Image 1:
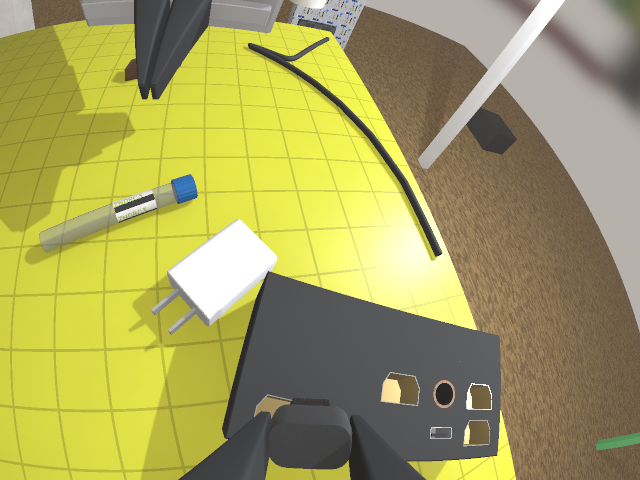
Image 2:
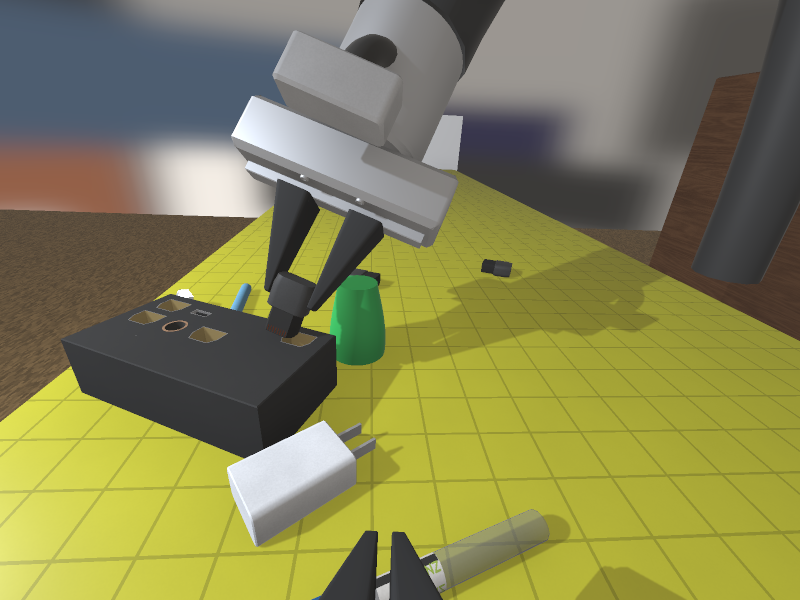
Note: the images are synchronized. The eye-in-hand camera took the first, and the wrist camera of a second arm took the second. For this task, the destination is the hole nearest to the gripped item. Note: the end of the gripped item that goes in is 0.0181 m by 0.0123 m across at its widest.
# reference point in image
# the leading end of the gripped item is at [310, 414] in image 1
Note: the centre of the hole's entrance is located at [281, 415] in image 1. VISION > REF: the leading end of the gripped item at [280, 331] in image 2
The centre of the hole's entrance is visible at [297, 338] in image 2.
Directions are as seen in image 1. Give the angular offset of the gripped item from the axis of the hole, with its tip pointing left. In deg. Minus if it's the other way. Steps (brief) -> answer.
Tip at [310, 414]
30 mm back along its center line: [309, 442]
If it were straight, that would be at [342, 417]
The difference has a component of 30.0 px left
At about 3.41 px/mm, that's 30.0 / 3.41 = 8.8 mm
Its rear end leans asin(8.8 / 30) = 17° that way, so its tip points right
Answer: -17
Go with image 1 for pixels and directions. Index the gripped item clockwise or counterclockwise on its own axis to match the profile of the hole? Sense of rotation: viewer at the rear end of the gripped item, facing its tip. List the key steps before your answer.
Across its tip, its midline runs from [285, 412] to [335, 414]
Matched to the hole, that would run from [286, 408] to [334, 418]
So it's rolled about 11° counterclockwise
Answer: clockwise
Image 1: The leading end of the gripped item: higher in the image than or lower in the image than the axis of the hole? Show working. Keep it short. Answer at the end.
Tip at [310, 414], hole at [281, 415]
Gap along the axis ≈ 4.2 mm
Pushed straight in, it lands at [307, 413]
Its miss has a component of 2.2 px up in the image
Scale that way ≈ 2.53 px/mm
Offset = 2.2 / 2.53 = 0.9 mm
Answer: higher
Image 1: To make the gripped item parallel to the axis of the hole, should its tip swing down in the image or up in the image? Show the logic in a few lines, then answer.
Tip at [310, 414]
30 mm back along its center line: [309, 442]
If it were straight, that would be at [342, 417]
The difference has a component of 24.8 px down in the image
At about 3.38 px/mm, that's 24.8 / 3.38 = 7.3 mm
Its rear end leans asin(7.3 / 30) = 14° that way, so its tip points up in the image
Answer: down
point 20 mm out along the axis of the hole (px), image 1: [294, 418]
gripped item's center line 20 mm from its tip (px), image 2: [290, 301]
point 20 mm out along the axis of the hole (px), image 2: [294, 308]
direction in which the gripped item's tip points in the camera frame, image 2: [-0.38, 0.90, 0.22]
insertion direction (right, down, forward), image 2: [-0.05, 0.90, 0.43]
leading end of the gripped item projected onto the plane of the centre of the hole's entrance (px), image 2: [280, 337]
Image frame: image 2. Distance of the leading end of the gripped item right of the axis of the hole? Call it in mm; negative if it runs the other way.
-9.4
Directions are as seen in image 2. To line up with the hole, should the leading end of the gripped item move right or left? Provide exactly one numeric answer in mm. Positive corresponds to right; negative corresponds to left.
9.4
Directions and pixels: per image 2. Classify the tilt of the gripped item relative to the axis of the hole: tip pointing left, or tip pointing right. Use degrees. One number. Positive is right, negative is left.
-22
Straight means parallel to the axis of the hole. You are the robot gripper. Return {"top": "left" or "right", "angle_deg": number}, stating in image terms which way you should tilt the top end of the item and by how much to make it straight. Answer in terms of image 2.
{"top": "left", "angle_deg": 22}
